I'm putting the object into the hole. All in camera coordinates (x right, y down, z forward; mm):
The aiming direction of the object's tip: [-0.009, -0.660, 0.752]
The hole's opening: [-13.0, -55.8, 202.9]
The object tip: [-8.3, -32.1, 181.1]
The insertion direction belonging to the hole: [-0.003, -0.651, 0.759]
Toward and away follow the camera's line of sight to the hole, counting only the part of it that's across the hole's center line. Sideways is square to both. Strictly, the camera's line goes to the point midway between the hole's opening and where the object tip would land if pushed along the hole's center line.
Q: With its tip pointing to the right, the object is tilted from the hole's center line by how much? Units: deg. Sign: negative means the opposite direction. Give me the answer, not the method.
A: 0
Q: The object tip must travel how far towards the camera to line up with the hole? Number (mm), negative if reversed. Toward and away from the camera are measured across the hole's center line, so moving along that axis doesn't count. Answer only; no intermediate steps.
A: 3.2
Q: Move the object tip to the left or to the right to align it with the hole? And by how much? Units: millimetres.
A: 5.0 mm left
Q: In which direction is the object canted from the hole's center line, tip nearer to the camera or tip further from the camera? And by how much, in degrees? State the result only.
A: 1 deg nearer
